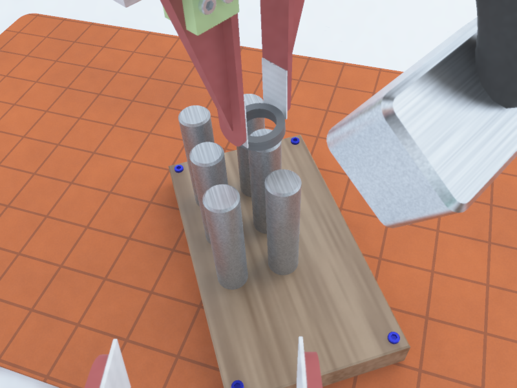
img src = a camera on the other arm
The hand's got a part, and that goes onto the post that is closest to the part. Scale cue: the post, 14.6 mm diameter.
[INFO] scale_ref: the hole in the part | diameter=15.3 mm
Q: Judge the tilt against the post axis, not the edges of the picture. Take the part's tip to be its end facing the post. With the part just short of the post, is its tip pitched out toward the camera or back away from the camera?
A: Back away from the camera
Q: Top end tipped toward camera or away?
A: toward
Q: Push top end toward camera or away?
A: away
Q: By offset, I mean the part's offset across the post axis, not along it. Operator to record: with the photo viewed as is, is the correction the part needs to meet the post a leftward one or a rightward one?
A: Rightward
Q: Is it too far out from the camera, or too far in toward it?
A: Too far in toward the camera, 3 mm.
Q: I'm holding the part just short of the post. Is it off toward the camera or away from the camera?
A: It's off toward the camera.
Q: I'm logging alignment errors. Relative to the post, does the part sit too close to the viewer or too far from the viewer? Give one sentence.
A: It sits too close to the viewer.
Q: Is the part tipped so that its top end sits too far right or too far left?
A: left
